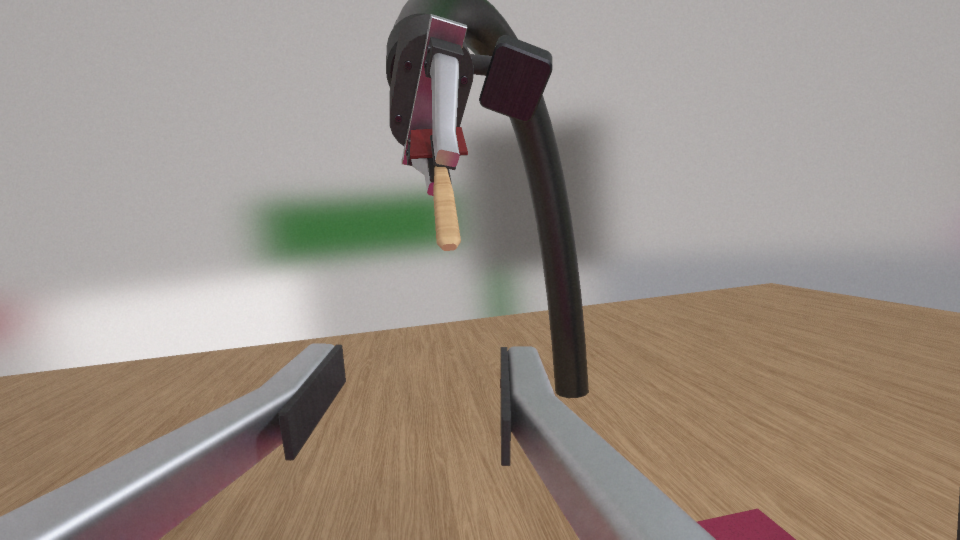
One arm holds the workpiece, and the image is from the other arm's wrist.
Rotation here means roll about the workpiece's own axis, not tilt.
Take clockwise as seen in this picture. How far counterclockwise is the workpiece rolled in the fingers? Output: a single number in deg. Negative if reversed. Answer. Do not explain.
18.2

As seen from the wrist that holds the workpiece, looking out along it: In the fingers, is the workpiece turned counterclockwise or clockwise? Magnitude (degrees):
18.2 deg clockwise

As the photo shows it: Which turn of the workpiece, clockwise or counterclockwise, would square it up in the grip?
Clockwise
